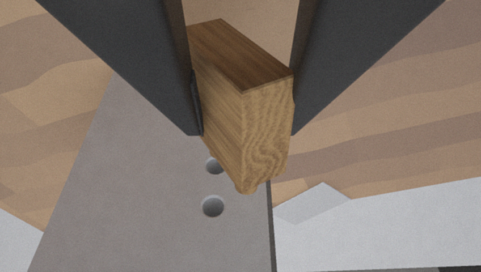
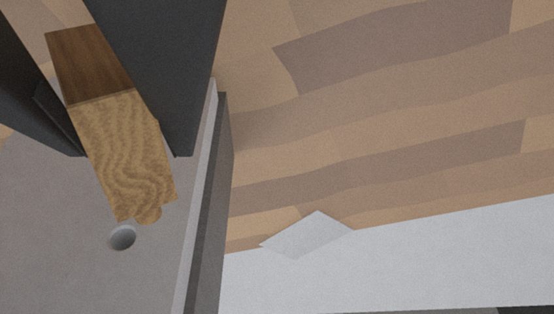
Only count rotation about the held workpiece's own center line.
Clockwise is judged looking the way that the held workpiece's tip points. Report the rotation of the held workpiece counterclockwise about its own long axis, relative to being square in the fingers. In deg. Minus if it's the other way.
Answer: 31
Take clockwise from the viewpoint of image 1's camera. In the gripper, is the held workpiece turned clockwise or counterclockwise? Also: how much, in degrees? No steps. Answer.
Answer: 31° counterclockwise
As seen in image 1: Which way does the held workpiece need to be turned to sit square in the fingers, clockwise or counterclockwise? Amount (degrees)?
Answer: 31° clockwise
